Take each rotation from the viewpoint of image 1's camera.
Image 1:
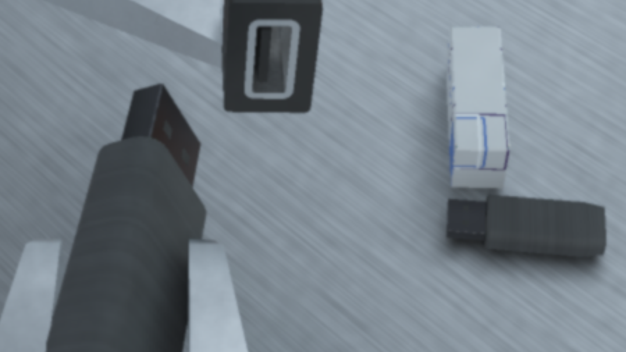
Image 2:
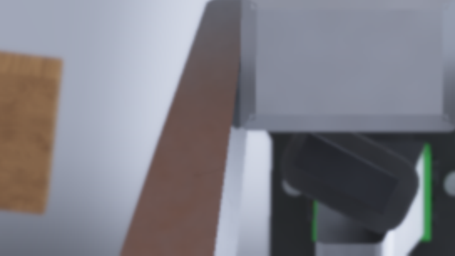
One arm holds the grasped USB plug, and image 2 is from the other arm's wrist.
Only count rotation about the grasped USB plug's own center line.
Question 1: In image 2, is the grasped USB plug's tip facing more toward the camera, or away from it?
toward

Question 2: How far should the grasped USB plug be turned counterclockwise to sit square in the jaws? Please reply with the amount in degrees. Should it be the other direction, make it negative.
-26.7
